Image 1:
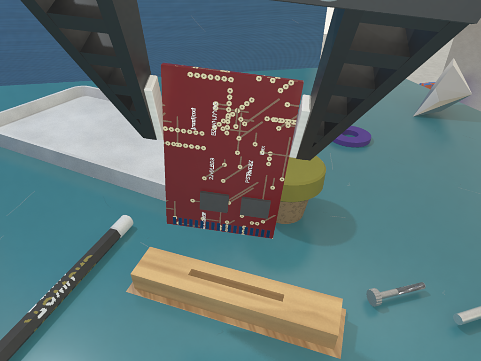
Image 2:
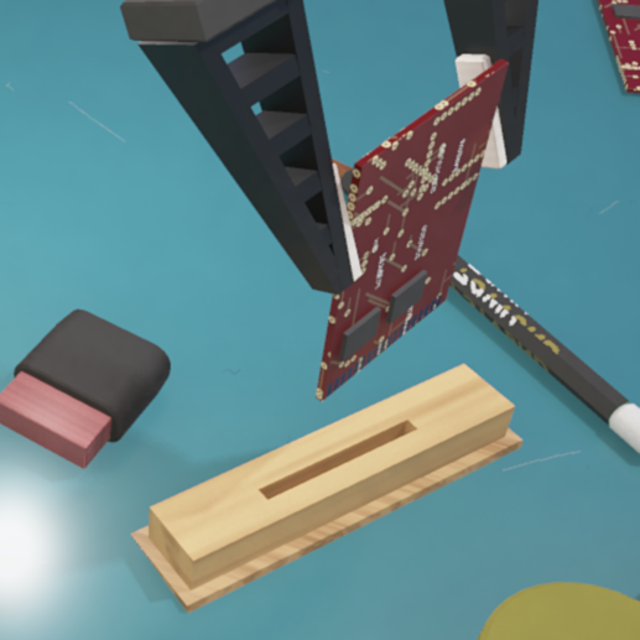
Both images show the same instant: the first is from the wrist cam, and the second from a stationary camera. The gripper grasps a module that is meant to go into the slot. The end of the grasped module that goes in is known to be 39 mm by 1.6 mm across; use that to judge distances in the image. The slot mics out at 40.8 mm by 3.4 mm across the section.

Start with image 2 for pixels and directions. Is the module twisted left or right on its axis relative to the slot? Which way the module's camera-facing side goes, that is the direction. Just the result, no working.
Right

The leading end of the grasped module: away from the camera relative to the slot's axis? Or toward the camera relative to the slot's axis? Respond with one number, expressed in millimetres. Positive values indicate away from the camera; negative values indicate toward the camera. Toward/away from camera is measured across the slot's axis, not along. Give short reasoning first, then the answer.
Image 2: leading end at (382, 348), slot at (339, 458)
Image 1: leading end at (219, 230), slot at (234, 284)
Let g be the gap along the axis, d the offset away from image 2's camera, and s the offset to the right in image 2
s ≈ 3.7 mm
In image 2 it looks 23.4 mm out along the axis: 0.69 g + 0.72 d - 0.01 s = 23.4
In image 1 it looks -5.1 mm across the axis (right is positive): -0.93 d - 0.37 s = -5.1
Solving: g = 29.8 mm, d = 4.0 mm
Final answer: 4.0

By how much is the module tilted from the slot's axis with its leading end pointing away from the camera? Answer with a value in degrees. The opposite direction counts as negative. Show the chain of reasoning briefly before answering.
If it were straight, the module would be seen about 49° from end-on
It's seen about 43° from end-on
Its tail end leans 49 - 43 = 6° toward the camera, so its leading end points away from the camera
Final answer: 6
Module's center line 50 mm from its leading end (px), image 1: (229, 100)
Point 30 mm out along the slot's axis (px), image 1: (233, 232)
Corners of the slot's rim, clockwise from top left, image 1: (191, 268), (284, 294), (282, 301), (188, 274)
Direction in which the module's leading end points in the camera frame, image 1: [-0.09, 0.82, 0.57]
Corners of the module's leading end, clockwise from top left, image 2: (315, 397), (438, 297), (445, 301), (322, 402)
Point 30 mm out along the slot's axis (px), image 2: (360, 355)
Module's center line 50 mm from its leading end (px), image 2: (426, 149)
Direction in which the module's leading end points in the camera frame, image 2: [0.06, 0.66, 0.75]
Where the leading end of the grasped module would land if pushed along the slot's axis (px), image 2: (360, 449)
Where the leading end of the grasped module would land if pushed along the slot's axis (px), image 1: (222, 280)

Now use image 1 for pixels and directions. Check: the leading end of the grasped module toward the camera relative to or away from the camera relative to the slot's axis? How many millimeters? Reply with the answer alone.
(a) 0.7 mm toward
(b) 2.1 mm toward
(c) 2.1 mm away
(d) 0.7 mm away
c

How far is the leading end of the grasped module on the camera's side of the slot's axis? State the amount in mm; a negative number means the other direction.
-2.1
